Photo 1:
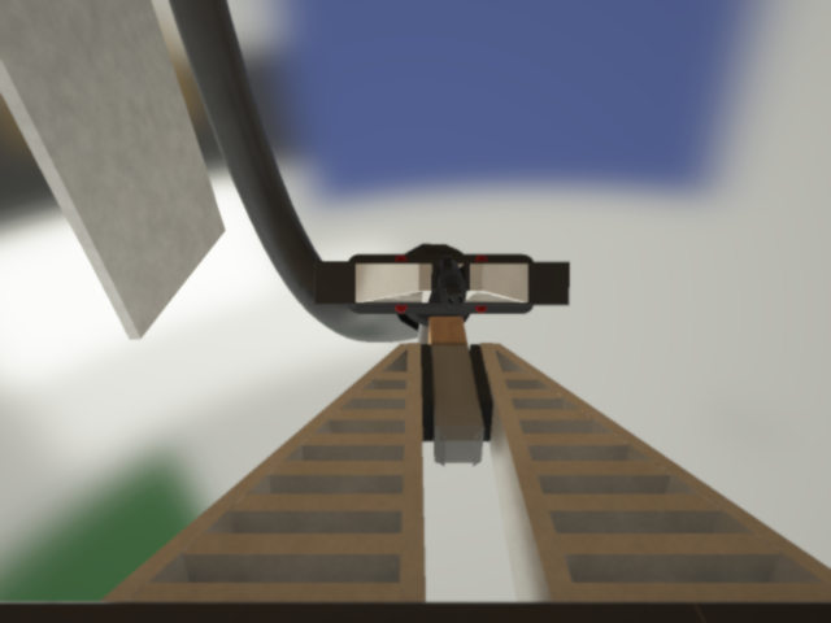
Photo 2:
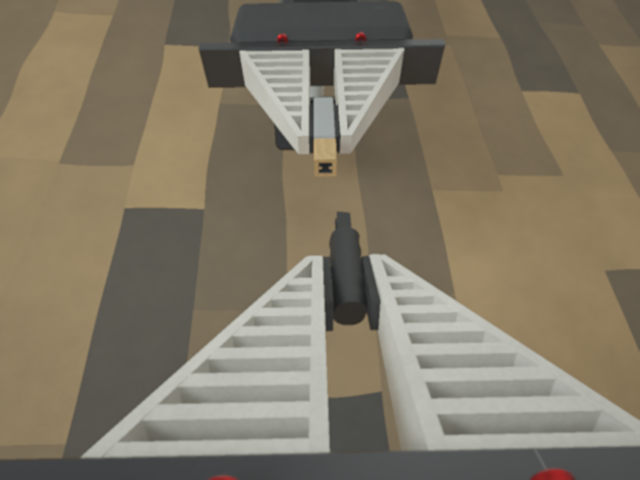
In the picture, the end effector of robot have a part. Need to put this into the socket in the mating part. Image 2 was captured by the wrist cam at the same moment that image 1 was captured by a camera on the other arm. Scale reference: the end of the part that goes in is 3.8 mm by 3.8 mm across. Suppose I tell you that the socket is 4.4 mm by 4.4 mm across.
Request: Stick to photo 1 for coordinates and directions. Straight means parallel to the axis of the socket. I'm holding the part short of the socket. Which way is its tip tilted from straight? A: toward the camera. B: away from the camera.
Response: A
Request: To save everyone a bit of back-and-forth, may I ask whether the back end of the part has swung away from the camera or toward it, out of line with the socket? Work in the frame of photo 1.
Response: Away
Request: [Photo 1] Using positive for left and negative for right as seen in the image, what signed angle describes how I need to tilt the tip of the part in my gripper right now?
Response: 2°
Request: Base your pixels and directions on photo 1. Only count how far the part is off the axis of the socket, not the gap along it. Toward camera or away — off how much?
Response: 5 mm away from the camera.
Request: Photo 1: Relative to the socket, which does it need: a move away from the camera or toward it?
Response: toward
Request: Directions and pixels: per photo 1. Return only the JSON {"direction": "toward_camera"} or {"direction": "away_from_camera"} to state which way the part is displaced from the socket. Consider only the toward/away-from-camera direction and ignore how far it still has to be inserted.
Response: {"direction": "away_from_camera"}
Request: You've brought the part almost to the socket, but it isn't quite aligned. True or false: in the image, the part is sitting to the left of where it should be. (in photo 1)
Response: False
